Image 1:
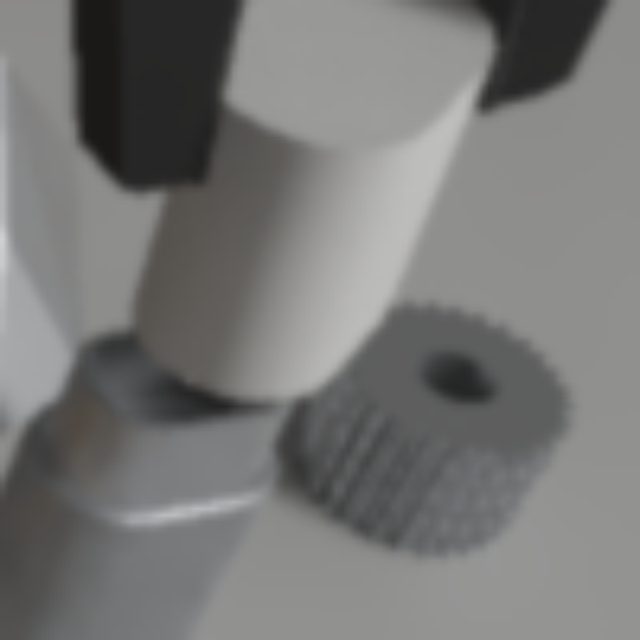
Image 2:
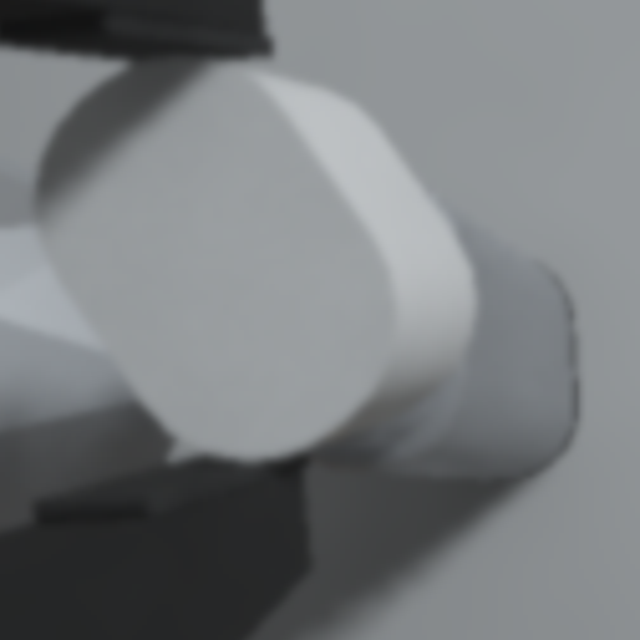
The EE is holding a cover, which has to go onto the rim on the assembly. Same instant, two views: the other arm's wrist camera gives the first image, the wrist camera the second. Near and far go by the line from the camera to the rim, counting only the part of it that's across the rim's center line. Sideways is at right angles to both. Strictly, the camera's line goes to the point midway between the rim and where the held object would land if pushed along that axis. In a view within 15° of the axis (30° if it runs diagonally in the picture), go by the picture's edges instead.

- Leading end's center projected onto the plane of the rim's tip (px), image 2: (347, 268)
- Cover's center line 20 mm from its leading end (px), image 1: (312, 159)
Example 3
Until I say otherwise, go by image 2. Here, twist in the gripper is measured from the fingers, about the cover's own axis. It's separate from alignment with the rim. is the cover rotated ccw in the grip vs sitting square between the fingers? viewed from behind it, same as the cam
yes
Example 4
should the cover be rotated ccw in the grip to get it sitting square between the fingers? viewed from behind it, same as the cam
no
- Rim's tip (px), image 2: (331, 309)
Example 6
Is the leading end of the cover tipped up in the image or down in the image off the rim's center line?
Up
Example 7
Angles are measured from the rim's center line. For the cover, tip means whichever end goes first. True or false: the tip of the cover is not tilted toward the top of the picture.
False
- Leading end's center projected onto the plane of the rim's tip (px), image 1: (223, 378)
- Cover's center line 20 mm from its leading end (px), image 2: (260, 257)
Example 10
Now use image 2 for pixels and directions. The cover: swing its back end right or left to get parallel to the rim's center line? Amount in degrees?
0°
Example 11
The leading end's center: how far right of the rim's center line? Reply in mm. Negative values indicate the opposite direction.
+1.5
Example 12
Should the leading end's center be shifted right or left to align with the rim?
Left
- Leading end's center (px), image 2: (320, 256)
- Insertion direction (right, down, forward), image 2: [0.17, 0.03, 0.98]
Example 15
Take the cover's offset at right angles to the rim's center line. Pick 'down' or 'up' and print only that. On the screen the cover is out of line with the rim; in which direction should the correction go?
down
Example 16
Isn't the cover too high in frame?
Yes
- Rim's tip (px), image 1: (186, 372)
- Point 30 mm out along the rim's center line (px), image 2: (246, 279)
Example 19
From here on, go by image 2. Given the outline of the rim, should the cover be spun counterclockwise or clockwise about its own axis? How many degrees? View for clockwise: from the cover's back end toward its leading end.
32° clockwise
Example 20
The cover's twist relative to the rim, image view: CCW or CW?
CCW
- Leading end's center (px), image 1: (259, 304)
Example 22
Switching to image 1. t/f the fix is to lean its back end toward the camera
false
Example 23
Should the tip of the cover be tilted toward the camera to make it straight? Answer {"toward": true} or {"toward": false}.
{"toward": true}
